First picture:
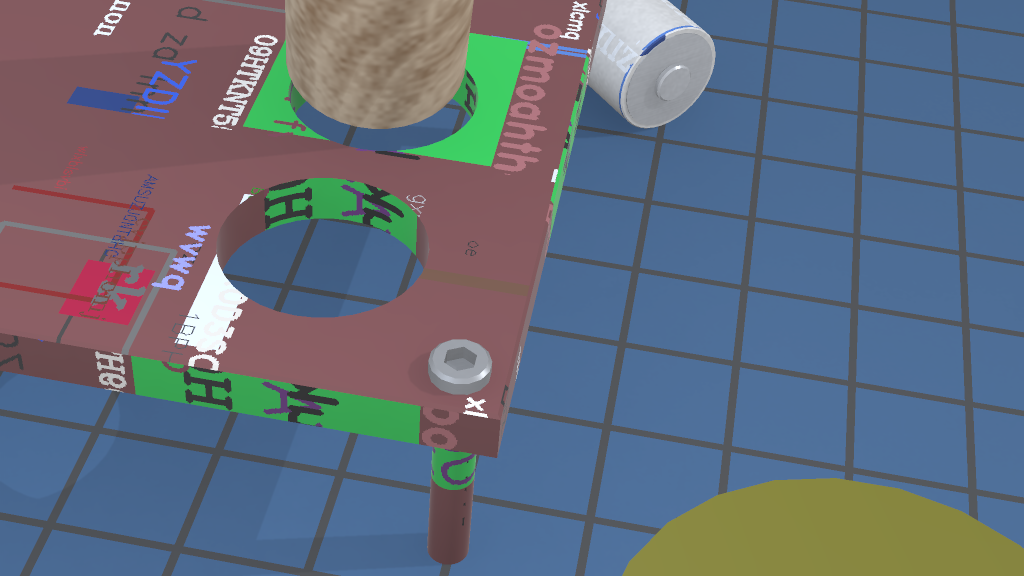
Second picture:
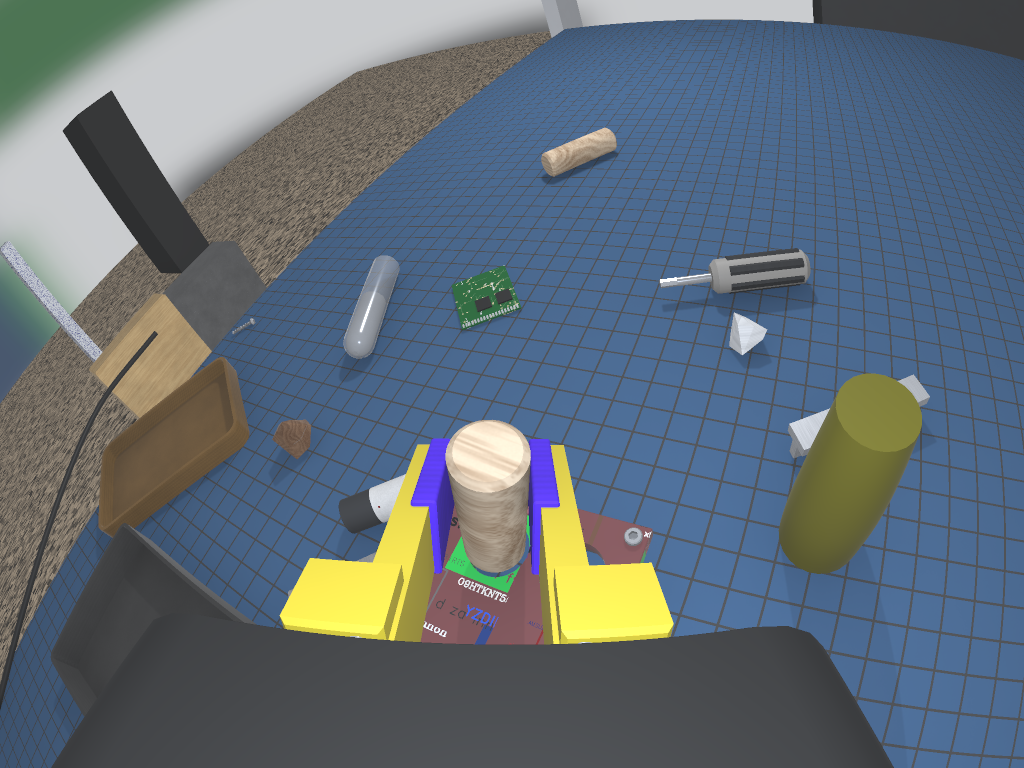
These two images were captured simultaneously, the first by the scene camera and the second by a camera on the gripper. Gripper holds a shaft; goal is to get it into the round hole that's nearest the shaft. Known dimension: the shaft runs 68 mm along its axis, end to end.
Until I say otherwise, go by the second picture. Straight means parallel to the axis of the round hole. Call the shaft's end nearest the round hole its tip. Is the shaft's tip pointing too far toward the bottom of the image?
No

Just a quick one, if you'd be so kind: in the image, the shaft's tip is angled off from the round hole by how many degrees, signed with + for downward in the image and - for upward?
-2.0°

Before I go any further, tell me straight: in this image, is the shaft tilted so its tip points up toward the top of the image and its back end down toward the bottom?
Yes

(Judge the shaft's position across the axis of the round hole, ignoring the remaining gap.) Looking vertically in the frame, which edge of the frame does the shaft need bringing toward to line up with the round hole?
The top edge

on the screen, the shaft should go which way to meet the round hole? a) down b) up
b

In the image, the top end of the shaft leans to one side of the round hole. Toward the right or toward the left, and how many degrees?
Toward the right, 15.5°

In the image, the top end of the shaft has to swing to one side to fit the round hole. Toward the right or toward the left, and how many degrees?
Toward the left, 15.5°

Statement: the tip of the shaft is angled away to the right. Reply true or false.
false
